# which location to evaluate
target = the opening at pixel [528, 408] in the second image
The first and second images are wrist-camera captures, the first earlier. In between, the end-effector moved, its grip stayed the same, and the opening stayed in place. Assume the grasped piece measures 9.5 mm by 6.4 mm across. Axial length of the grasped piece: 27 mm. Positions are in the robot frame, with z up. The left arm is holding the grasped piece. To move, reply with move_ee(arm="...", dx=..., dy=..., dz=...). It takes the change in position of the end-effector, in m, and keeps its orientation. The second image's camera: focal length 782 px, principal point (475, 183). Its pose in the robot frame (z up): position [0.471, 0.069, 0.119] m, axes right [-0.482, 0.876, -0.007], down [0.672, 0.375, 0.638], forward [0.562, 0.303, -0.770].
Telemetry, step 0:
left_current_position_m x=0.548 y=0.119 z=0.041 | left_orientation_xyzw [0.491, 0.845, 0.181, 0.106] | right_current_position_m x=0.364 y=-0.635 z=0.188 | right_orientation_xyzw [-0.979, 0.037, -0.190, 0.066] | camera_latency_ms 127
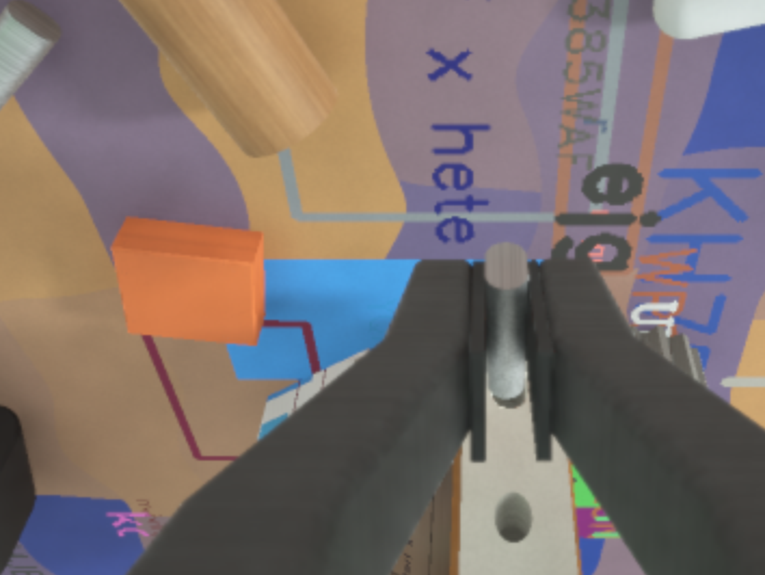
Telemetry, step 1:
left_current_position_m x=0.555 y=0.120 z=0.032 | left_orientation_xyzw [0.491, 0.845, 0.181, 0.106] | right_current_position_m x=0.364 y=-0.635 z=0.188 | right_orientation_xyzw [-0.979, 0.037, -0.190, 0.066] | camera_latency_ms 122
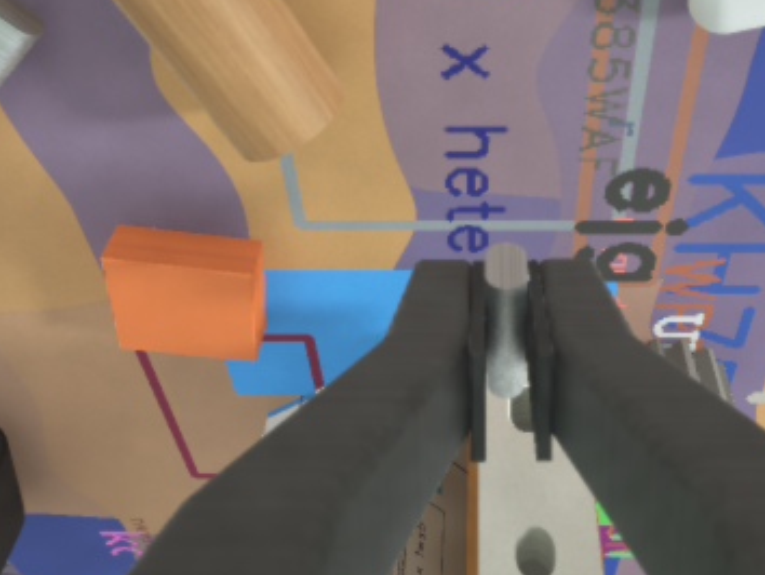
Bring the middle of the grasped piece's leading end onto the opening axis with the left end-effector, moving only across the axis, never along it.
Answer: move_ee(arm="left", dx=-0.002, dy=0.004, dz=-0.004)
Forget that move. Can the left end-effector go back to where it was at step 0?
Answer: move_ee(arm="left", dx=-0.007, dy=-0.001, dz=0.009)
